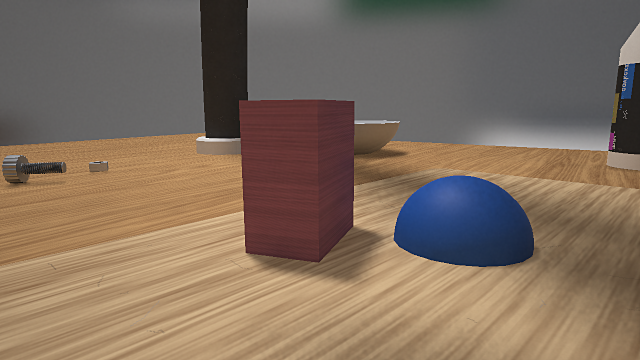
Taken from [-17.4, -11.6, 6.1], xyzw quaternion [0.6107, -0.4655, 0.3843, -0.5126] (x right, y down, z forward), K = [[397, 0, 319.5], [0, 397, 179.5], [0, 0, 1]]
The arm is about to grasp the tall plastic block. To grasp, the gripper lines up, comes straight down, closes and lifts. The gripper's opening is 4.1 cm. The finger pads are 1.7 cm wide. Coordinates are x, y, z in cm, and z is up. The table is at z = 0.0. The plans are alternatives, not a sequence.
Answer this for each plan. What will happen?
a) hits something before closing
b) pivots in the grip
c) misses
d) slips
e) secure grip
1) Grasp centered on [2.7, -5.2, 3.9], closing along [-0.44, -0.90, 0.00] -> a
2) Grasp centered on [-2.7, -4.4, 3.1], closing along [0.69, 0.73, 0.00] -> d
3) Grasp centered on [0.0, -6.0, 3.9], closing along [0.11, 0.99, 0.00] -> e
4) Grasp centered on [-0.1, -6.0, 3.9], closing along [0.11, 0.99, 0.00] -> e
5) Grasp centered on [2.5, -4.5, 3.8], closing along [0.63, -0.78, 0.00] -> d
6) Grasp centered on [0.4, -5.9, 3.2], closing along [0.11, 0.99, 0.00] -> e
